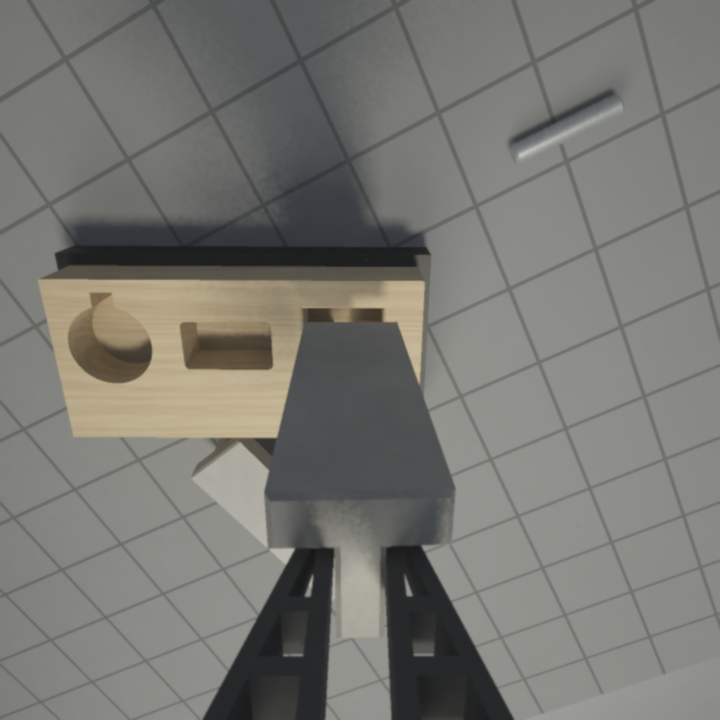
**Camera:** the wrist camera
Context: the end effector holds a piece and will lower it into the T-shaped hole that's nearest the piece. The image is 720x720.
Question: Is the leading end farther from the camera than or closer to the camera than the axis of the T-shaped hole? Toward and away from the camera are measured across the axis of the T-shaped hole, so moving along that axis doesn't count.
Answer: Closer

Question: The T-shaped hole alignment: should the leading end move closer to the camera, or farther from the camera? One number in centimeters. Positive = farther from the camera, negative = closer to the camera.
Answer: +0.54

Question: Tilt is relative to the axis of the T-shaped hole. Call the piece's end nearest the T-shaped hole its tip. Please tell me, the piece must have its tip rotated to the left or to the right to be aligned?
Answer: To the right.

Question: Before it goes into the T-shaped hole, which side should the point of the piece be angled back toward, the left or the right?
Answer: It should be angled back toward the right.

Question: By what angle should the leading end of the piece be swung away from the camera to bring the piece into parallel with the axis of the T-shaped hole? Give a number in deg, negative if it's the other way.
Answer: -2.6

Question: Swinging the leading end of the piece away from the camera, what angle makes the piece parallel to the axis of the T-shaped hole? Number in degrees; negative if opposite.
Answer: -2.6

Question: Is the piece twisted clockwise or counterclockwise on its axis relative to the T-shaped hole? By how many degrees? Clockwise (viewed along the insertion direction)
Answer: 0.0°

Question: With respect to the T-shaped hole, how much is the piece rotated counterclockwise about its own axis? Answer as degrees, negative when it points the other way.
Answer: 0.0
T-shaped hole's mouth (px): (343, 346)
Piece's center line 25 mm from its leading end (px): (352, 389)
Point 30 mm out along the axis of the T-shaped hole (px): (341, 374)
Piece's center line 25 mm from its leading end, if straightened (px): (349, 392)
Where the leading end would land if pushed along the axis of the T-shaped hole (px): (352, 335)
